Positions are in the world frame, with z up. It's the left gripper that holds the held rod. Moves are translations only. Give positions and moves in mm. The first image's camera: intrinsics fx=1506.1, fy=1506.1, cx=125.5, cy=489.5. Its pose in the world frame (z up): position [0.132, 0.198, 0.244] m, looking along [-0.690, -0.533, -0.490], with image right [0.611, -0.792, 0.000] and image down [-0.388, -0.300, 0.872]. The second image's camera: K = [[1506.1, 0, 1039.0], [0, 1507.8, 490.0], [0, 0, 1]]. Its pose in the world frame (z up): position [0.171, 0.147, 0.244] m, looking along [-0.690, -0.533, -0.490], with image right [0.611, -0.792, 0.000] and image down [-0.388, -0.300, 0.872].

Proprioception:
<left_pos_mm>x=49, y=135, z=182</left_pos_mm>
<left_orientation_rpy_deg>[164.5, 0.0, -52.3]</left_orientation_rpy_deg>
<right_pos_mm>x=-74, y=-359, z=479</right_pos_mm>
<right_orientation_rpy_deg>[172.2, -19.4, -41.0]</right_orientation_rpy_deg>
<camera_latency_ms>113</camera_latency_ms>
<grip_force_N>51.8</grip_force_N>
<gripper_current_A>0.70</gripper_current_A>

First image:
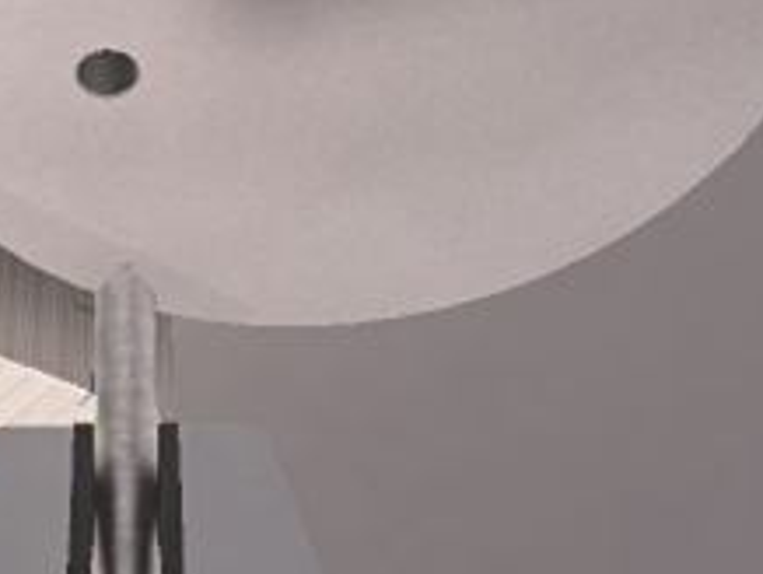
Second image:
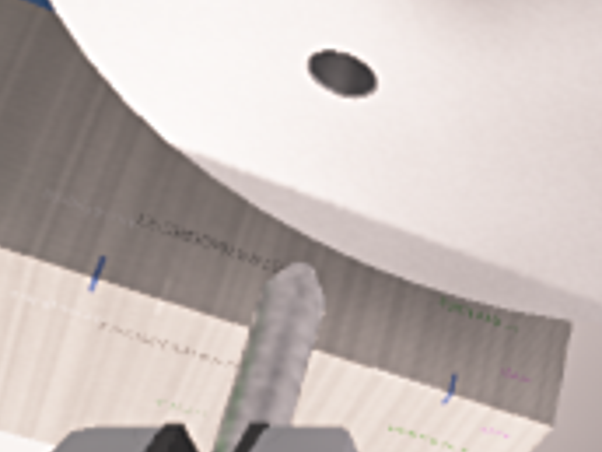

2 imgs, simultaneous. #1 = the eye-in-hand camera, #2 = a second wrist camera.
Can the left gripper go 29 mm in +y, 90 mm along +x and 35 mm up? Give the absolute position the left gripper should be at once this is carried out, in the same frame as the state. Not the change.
x=139, y=164, z=217
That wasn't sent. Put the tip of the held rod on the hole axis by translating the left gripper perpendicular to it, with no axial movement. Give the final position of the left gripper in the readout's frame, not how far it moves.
x=48, y=136, z=182
